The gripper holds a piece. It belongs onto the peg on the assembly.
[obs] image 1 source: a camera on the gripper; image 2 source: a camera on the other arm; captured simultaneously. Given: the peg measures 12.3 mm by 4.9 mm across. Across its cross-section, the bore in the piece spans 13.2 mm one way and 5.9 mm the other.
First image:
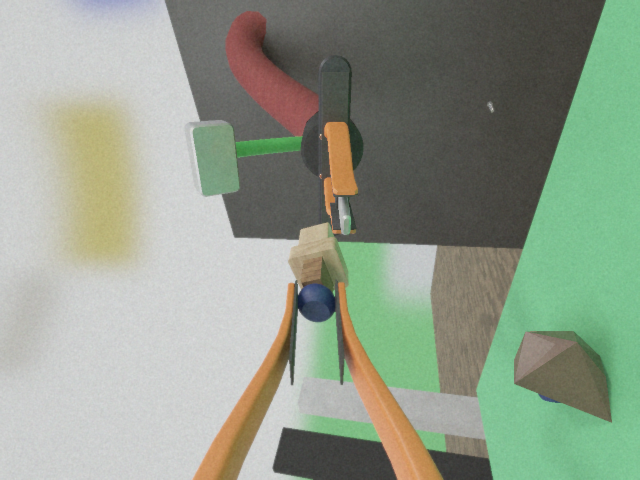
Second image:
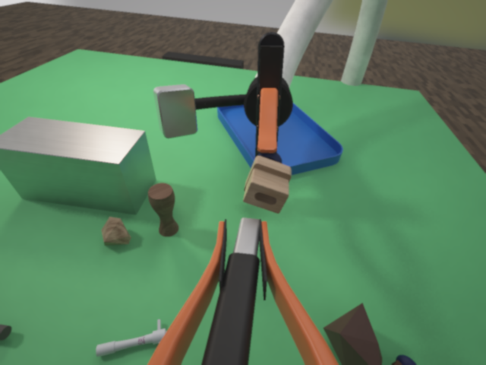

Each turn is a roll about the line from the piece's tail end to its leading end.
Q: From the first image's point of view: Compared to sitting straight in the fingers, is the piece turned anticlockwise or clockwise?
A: Anticlockwise
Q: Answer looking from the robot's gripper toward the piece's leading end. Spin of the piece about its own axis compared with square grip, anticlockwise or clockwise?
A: Anticlockwise
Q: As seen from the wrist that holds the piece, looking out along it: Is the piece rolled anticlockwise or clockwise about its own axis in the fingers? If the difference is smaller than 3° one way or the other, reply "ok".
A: Anticlockwise
